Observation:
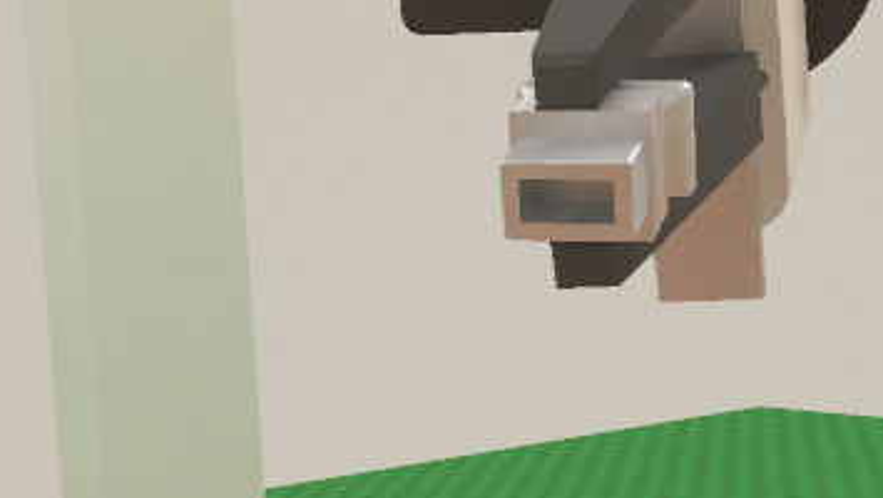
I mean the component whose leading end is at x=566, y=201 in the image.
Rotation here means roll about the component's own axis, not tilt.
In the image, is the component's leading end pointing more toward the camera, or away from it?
Toward
